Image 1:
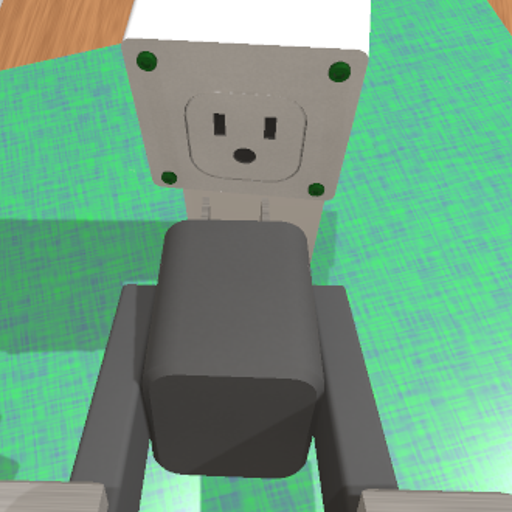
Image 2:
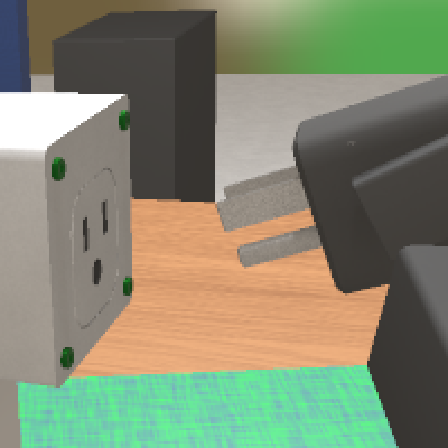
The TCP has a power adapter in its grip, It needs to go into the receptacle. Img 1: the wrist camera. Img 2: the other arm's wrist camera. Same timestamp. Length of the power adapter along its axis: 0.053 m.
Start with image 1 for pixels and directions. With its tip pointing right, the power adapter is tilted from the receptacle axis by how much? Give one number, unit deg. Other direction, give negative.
-4.6
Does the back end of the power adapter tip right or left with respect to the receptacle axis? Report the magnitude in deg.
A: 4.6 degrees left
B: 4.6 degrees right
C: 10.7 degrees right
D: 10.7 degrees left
B
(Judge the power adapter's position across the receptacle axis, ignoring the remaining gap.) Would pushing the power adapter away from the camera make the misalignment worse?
No
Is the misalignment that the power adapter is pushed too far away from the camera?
No
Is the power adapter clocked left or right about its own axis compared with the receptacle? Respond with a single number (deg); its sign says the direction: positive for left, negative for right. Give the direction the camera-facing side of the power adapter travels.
-1.1
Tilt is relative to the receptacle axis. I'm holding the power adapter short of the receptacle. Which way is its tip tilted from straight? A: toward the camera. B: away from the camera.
B
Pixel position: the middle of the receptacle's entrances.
(244, 140)
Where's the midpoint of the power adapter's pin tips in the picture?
(234, 226)
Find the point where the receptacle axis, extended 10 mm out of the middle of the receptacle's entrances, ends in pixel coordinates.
(239, 172)
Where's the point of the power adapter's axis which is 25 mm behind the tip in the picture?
(233, 306)
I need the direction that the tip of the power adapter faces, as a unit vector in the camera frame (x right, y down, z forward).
[0.05, -0.73, 0.68]
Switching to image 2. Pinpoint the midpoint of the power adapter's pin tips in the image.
(231, 231)
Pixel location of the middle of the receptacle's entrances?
(96, 247)
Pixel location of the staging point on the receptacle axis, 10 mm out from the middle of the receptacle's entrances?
(139, 250)
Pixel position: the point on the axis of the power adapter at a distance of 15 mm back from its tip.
(303, 211)
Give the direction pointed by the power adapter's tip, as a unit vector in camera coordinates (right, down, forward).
[-0.87, 0.25, 0.43]
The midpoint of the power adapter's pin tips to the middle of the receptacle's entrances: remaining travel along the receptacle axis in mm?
29.7 mm
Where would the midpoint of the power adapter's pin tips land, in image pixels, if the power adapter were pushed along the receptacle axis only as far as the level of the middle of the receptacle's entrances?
(97, 222)
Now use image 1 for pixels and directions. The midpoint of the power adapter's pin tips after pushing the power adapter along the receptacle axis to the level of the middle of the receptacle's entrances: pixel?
(249, 126)
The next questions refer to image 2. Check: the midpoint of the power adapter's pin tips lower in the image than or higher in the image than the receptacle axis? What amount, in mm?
5.5 mm higher
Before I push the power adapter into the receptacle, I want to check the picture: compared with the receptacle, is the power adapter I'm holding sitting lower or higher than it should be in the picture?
higher
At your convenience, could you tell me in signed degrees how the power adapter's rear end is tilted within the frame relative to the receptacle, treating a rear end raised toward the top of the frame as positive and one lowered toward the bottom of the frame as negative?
+20.0°
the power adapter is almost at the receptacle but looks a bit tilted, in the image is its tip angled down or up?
its tip is angled down.
